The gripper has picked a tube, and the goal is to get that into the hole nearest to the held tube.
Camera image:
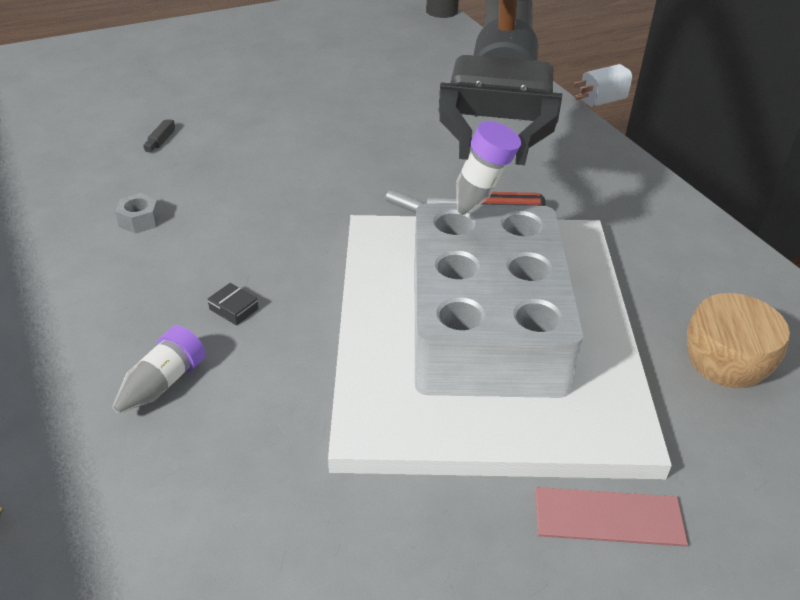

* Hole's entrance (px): (454, 222)
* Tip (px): (461, 213)
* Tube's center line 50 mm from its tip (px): (487, 159)
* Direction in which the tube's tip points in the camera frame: [-0.32, 0.68, 0.66]
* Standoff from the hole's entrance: 8.9 mm
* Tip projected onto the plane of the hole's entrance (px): (460, 222)
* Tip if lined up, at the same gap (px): (455, 212)
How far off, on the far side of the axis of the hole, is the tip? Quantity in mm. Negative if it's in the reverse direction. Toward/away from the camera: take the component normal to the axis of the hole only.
-0.4
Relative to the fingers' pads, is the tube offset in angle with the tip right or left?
Left
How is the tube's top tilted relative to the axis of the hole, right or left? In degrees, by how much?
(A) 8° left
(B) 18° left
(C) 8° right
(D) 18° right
D
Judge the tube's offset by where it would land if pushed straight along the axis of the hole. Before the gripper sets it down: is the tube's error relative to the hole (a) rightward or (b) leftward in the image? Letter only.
a
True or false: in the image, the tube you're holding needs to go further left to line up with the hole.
True
